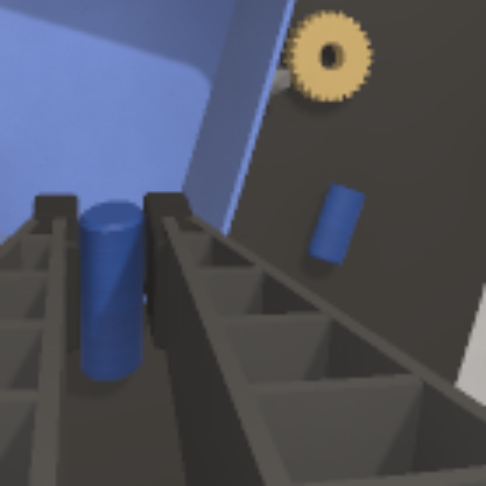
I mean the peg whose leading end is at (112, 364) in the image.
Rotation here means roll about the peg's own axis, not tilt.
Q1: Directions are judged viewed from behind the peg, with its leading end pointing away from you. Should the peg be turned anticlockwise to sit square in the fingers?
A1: yes
